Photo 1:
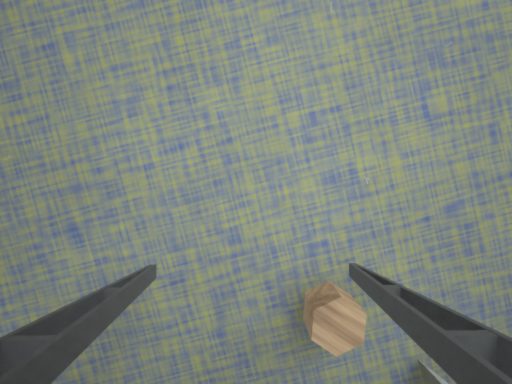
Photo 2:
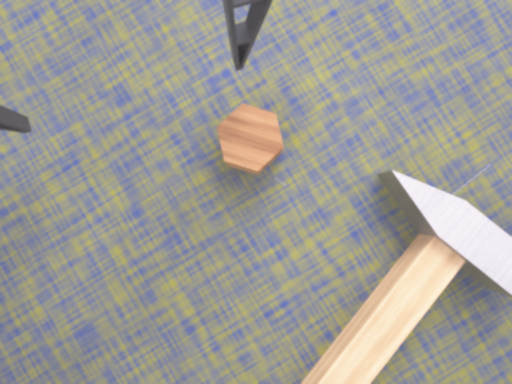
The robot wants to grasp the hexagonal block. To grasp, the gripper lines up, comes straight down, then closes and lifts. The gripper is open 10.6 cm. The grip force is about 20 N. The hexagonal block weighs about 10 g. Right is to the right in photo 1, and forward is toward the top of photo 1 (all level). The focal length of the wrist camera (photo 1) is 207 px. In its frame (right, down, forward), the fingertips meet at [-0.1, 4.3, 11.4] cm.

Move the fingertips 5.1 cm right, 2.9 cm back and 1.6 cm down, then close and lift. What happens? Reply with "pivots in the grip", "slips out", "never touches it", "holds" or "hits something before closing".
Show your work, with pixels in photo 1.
Open fingertips: [249, 306] and [415, 304]
Their height above the table: 1.1 cm
Way in: clear.
The fingers overlap it by 1.0 cm from their tips.
Width at the pads: 3.1 cm
Once gripped, the pads press on it head-on.
Weight: about 10 g
Center of mass: [332, 315], 0.7 cm horizontally from the middle of where it's gripped
The pads can hold that.
Answer: holds
